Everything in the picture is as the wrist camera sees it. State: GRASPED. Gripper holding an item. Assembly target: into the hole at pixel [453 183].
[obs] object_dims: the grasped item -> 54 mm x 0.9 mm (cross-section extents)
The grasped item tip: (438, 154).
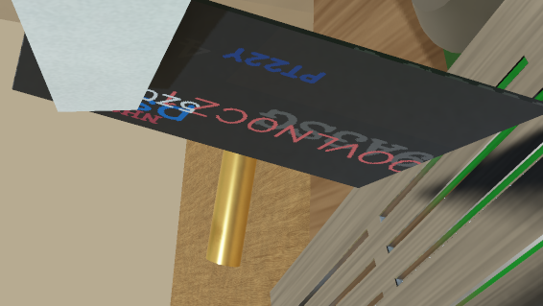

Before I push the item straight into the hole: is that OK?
Not yet. Tilt the item's back end 6° down in the image and 4° away from the camera, pivoting on its leading end. Turn it 19° counterclockwise, as seen from its back end. Move the item 0.5 cm down in the image and 0.1 cm away from the camera. Then slide it straight in.
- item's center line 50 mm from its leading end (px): (202, 86)
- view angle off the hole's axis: 57°
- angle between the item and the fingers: 78°
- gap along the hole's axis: 0.4 cm
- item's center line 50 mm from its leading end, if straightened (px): (193, 110)
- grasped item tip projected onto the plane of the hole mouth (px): (459, 158)
